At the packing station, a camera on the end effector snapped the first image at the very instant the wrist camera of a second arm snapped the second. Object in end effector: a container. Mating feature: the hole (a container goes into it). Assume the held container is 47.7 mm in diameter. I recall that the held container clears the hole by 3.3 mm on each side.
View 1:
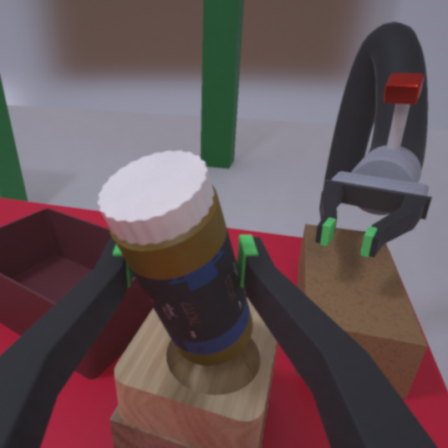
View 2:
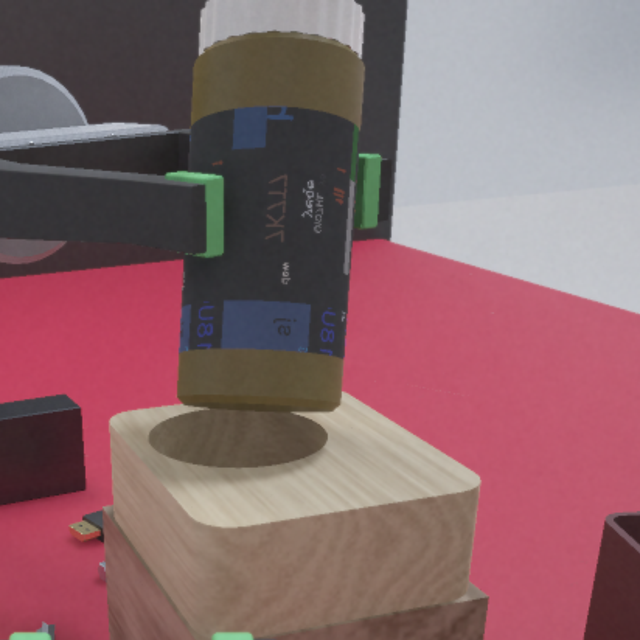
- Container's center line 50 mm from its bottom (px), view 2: [268, 230]
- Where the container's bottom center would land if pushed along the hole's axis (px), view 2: [257, 443]
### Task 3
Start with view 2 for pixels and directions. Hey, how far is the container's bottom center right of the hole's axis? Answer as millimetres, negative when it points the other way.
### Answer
5.9
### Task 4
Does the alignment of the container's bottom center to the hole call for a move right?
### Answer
No
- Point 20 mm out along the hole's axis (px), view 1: [214, 327]
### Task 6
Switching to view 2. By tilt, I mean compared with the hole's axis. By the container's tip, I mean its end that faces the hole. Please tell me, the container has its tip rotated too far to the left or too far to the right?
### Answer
Too far to the left.
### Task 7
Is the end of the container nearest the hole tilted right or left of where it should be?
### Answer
left
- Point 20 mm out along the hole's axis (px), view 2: [237, 370]
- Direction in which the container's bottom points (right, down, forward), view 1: [0.26, 0.72, 0.64]
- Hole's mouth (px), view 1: [213, 353]
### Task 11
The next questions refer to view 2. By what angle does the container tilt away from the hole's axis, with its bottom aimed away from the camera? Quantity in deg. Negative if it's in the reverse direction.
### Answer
-21
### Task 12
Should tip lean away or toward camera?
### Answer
away
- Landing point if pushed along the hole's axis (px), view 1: [212, 342]
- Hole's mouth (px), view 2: [237, 435]
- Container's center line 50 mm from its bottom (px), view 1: [190, 274]
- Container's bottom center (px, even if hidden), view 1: [212, 328]
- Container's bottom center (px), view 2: [257, 407]
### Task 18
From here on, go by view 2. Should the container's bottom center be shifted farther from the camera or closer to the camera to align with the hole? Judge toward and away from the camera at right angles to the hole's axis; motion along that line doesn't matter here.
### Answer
Farther
